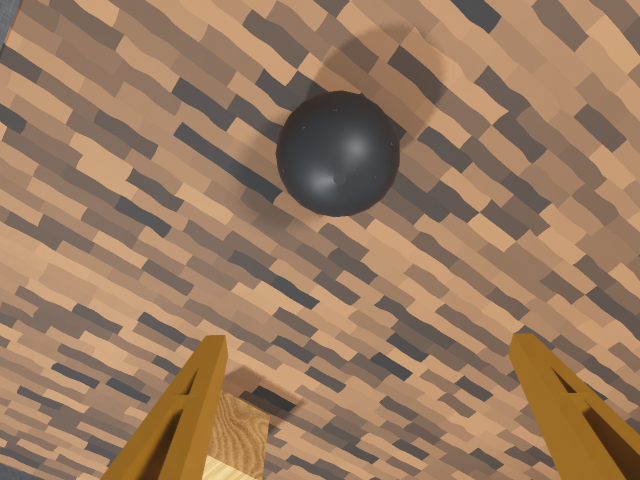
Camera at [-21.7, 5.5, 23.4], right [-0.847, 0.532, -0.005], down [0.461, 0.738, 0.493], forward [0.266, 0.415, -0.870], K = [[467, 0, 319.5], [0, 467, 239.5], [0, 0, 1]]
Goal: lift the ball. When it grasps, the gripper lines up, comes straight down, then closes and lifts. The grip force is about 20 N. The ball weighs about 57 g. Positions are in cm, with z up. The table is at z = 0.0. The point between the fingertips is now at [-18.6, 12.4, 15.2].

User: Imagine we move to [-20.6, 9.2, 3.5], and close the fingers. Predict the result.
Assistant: The fingers miss it, and close on air.

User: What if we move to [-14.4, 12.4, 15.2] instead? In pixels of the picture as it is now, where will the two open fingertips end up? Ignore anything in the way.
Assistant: [96, 411] and [352, 410]

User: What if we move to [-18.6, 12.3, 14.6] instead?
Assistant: [227, 327] and [501, 326]

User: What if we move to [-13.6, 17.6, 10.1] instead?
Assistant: [230, 394] and [394, 393]
